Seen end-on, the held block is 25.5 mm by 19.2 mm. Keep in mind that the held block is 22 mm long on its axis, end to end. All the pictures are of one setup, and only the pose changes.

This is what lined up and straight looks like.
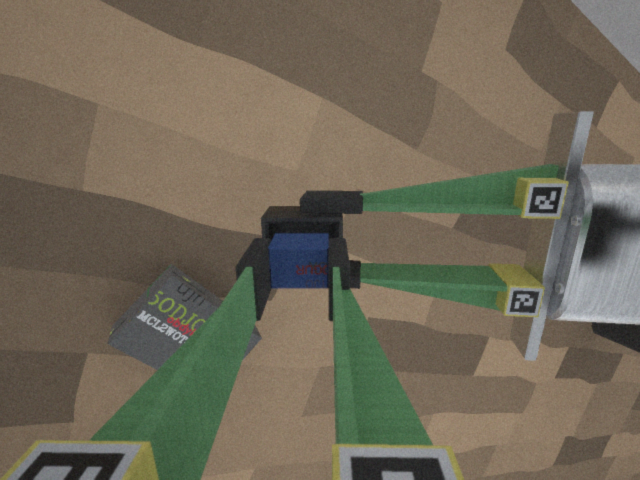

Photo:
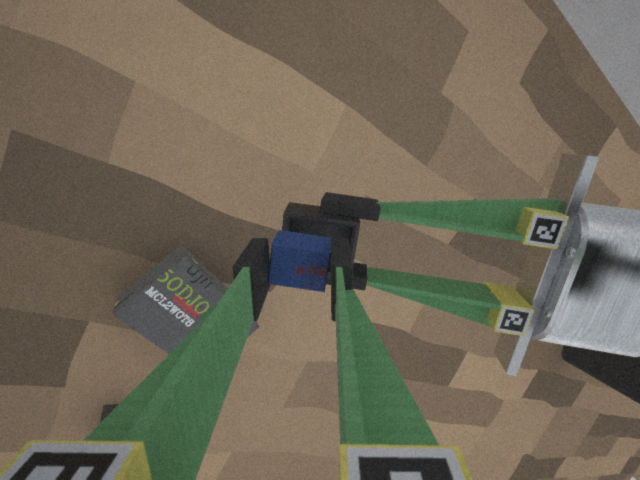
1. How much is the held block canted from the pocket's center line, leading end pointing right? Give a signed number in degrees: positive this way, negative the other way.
1

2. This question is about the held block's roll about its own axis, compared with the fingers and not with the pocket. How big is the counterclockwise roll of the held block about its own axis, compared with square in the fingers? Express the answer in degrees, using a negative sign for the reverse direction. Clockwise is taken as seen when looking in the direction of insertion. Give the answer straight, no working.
-9
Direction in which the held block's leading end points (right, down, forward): [0.03, -0.30, 0.95]

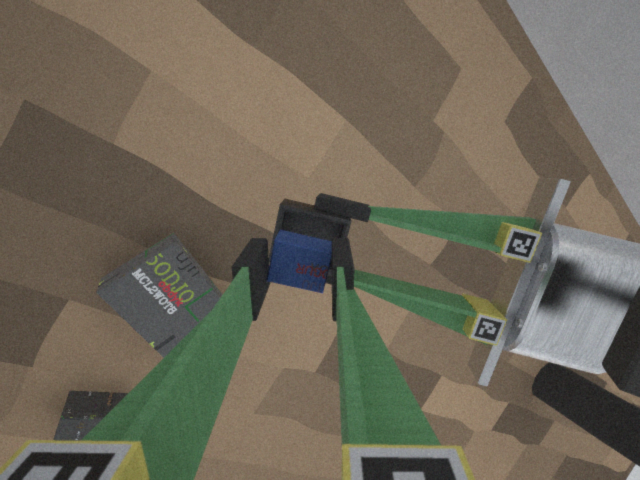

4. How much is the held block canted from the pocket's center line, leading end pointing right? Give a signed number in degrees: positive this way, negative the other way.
0

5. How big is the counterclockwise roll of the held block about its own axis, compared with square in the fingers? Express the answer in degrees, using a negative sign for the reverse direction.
-14
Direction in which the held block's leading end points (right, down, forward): [0.00, -0.24, 0.97]

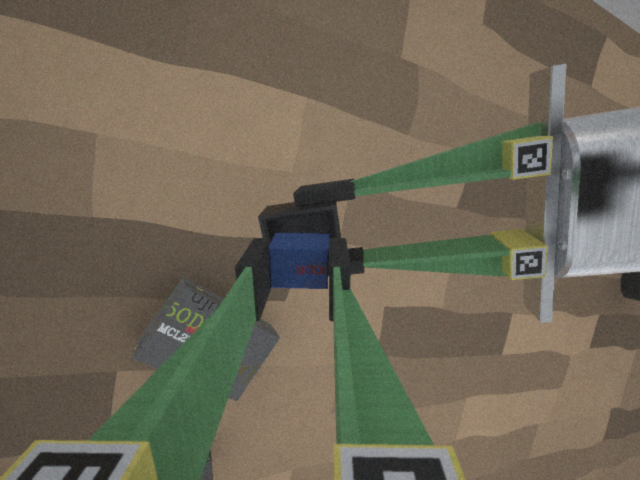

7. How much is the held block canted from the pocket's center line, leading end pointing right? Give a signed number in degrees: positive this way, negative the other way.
0

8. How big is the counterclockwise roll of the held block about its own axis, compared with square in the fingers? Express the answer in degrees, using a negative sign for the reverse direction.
-1
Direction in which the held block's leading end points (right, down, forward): [0.02, -0.32, 0.95]
